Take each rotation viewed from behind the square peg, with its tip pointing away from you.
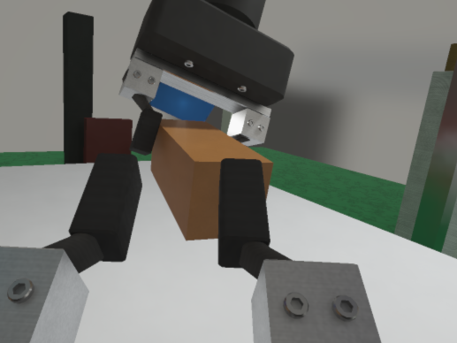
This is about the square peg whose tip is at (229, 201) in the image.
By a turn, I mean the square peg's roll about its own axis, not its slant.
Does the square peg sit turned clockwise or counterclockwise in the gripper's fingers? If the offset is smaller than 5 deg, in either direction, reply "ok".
clockwise
